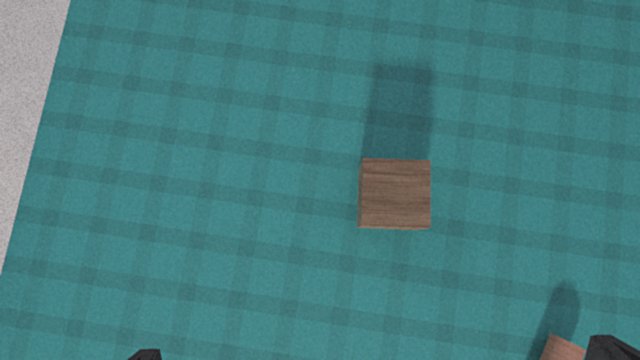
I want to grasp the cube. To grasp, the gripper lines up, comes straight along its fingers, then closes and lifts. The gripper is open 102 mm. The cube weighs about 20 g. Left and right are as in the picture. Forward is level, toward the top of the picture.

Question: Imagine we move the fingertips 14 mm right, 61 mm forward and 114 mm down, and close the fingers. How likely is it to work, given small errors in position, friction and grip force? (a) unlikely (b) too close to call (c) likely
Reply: c
